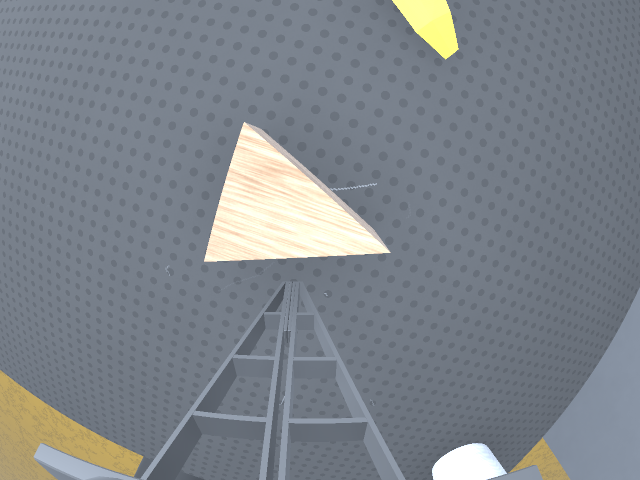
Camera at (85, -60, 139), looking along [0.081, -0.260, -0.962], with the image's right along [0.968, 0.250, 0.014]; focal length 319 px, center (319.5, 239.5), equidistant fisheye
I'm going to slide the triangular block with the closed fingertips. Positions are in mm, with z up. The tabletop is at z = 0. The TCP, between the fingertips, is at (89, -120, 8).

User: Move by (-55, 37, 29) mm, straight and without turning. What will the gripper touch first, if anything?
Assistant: The triangular block

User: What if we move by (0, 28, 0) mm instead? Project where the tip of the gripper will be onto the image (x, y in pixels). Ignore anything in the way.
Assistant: (307, 229)

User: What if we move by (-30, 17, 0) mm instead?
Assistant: (235, 237)

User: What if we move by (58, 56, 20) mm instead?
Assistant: (470, 209)
